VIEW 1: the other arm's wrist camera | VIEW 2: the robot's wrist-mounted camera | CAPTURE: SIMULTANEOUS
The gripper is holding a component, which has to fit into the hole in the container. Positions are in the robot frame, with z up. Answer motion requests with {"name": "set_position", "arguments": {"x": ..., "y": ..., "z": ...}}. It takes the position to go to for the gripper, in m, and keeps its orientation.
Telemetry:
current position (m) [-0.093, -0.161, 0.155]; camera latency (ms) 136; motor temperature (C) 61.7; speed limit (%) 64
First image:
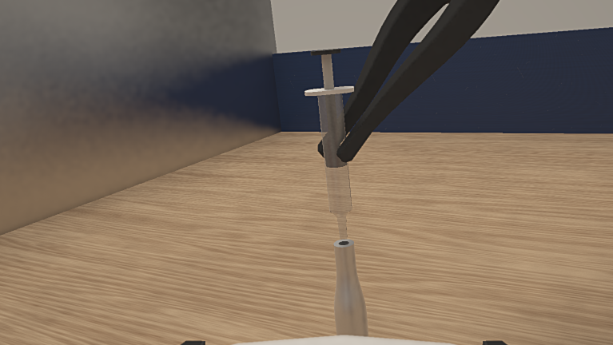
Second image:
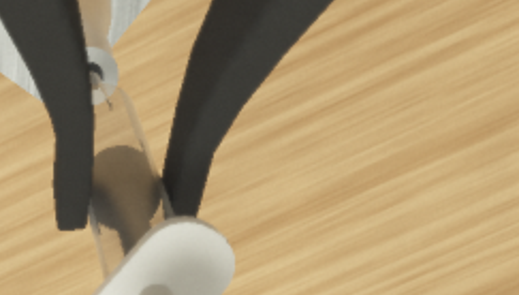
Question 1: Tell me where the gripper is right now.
[-0.093, -0.161, 0.155]
